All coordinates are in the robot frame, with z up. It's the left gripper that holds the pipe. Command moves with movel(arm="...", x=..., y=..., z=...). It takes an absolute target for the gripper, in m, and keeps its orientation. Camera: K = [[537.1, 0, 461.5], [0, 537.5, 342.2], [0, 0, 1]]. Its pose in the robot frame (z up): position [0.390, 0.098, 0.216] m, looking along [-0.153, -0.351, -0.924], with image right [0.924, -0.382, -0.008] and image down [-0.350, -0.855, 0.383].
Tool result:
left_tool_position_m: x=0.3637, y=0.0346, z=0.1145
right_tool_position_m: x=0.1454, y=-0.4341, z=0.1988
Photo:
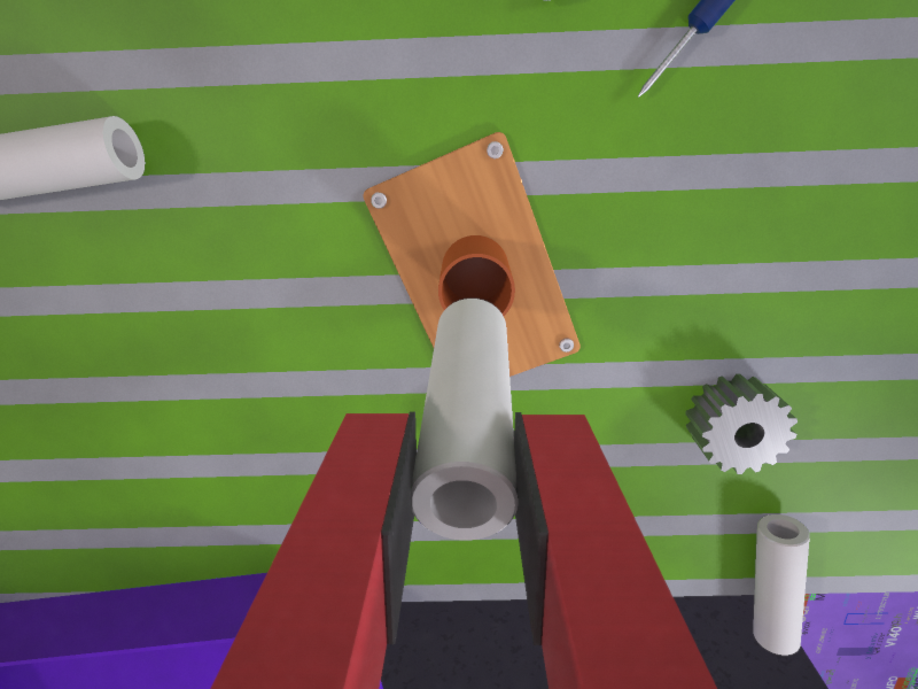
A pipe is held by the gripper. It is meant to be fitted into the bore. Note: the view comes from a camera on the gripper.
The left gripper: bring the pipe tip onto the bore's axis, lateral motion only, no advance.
movel(arm="left", x=0.3674, y=0.0389, z=0.1145)

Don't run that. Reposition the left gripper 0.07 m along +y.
movel(arm="left", x=0.3637, y=0.1046, z=0.1145)
